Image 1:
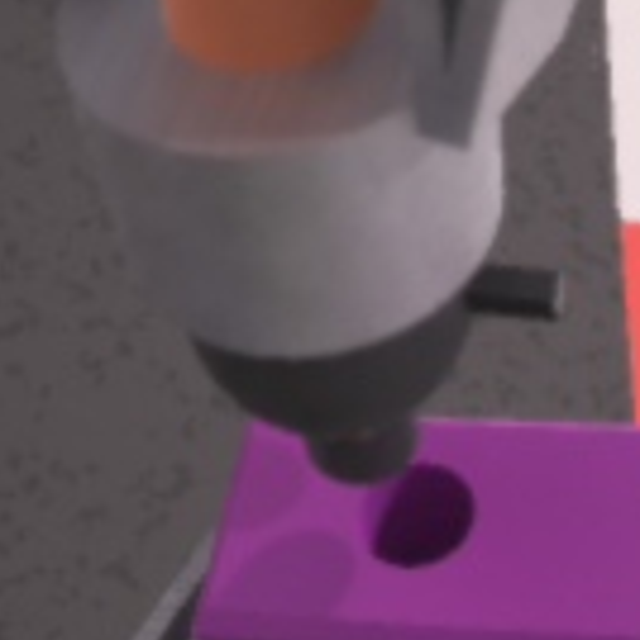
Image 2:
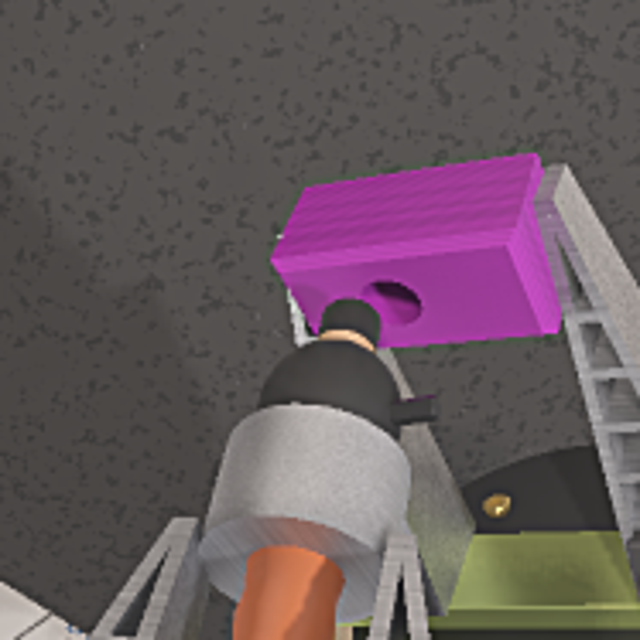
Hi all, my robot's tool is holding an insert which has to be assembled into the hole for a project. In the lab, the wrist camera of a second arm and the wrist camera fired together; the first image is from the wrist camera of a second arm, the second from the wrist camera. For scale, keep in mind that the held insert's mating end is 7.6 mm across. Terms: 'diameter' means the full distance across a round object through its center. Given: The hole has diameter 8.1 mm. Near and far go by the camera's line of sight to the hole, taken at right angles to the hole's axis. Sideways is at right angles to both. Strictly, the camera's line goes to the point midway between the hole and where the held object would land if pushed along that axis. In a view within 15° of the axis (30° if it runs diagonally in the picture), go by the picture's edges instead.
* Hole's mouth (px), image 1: (415, 514)
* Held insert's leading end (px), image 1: (362, 438)
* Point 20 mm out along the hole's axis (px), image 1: (338, 330)
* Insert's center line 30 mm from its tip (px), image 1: (291, 107)
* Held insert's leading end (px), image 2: (352, 318)
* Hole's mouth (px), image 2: (391, 303)
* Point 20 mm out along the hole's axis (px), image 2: (349, 424)
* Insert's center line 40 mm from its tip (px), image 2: (291, 594)
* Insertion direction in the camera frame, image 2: [0.14, -0.73, 0.67]
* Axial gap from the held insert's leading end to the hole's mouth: 4.9 mm
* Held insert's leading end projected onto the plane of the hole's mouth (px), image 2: (363, 291)
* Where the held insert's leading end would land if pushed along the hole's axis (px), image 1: (380, 479)
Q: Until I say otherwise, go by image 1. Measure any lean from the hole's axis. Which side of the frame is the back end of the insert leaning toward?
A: Right
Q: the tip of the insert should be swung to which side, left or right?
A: right
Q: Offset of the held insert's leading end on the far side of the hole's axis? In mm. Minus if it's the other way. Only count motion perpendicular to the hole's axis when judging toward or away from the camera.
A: 3.7
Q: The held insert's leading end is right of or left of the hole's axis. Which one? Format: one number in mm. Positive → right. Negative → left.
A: -1.2
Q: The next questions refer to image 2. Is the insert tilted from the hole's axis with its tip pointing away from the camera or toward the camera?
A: Away
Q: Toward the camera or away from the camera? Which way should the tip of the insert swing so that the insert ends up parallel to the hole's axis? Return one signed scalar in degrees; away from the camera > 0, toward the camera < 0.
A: -4
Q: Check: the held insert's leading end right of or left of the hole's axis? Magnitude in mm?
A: Left, 3.9 mm
